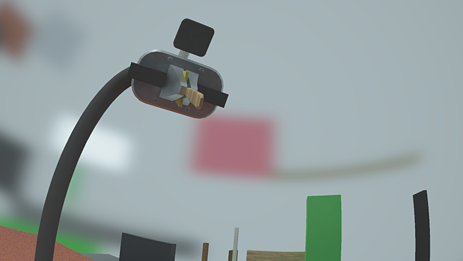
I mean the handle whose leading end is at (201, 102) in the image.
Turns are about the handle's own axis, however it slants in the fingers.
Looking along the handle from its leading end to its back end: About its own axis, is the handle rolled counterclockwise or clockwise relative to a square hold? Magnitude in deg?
counterclockwise, 8°
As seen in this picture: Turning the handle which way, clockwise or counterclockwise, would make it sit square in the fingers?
clockwise
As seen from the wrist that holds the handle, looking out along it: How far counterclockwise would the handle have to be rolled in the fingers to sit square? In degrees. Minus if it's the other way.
+8
